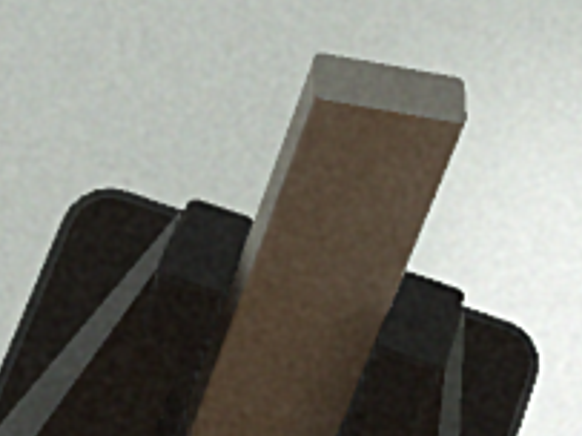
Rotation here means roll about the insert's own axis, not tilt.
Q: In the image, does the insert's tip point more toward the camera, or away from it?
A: Toward

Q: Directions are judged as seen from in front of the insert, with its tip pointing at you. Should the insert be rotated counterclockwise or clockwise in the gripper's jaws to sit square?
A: Clockwise

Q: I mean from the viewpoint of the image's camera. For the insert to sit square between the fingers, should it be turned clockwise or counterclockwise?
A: Clockwise
